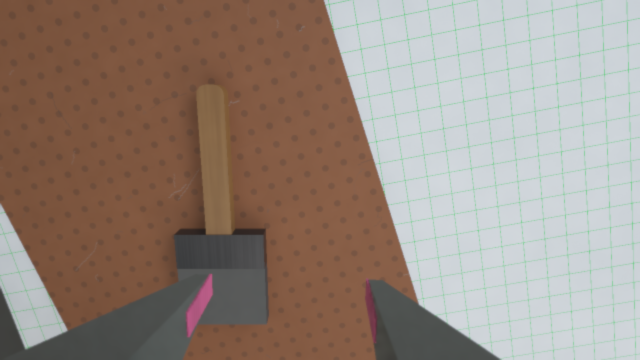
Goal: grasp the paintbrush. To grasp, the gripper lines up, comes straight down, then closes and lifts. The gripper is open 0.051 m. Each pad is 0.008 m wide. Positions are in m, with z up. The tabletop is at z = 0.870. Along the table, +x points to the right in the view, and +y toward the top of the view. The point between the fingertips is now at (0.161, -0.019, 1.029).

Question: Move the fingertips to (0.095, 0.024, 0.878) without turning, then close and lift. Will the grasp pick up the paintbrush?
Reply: Yes.

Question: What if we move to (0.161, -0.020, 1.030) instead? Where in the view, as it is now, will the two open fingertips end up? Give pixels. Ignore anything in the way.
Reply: (211, 289) and (366, 294)

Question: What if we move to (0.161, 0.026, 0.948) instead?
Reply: (250, 125) and (352, 128)

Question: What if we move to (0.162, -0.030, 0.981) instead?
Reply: (245, 255) and (358, 258)
